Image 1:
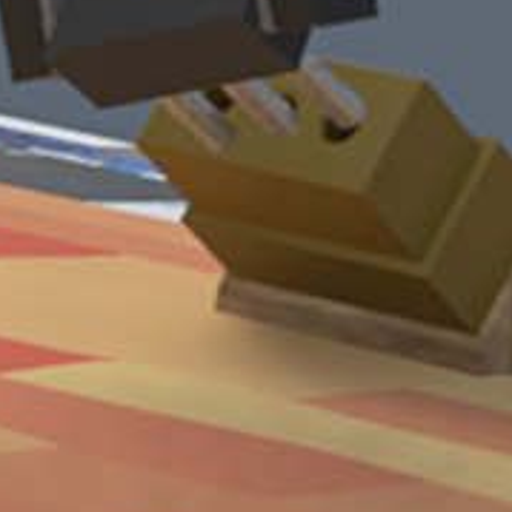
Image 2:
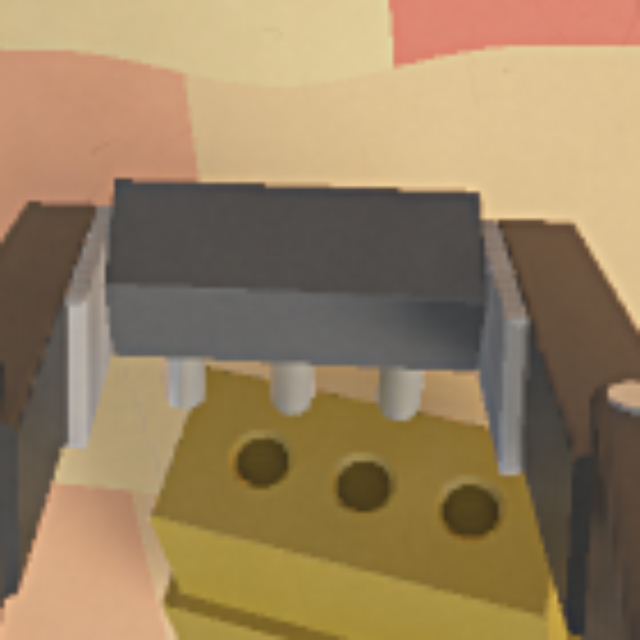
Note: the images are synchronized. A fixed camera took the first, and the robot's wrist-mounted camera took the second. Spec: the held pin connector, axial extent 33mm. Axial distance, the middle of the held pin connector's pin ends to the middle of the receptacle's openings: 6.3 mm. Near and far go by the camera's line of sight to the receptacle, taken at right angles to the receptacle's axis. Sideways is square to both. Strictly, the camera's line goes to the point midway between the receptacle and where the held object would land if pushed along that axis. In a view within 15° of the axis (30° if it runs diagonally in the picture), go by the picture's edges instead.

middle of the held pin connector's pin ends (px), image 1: [287, 126]
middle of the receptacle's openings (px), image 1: [276, 110]
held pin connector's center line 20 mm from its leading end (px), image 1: [205, 50]
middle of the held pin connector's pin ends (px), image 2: [290, 395]
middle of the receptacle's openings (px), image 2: [362, 482]
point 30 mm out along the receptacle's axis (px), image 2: [327, 339]
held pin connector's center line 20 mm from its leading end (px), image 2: [292, 303]
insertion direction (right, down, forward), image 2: [0.24, 0.67, 0.70]
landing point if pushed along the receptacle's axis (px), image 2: [298, 423]
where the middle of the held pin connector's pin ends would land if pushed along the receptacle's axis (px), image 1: [307, 150]

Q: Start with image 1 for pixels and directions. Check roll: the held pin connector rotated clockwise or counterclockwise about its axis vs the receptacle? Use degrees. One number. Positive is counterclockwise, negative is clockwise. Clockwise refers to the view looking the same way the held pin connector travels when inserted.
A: +15.4

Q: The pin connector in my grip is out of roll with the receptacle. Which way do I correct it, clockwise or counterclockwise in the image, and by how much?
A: Clockwise, by 15.4°.

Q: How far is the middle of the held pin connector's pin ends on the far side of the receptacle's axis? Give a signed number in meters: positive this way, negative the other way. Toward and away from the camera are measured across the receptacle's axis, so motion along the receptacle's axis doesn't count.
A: -0.0105

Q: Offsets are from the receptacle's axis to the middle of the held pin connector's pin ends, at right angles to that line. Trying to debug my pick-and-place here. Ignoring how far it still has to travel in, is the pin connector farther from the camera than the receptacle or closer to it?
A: Closer

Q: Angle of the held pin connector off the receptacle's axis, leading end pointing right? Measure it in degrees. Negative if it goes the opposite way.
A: +4.9

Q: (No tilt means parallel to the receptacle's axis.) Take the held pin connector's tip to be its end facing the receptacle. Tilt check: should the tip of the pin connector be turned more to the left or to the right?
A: left

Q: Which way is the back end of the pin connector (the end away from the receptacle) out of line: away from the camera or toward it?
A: Away from the camera

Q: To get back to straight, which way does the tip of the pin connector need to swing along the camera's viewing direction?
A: Away from the camera
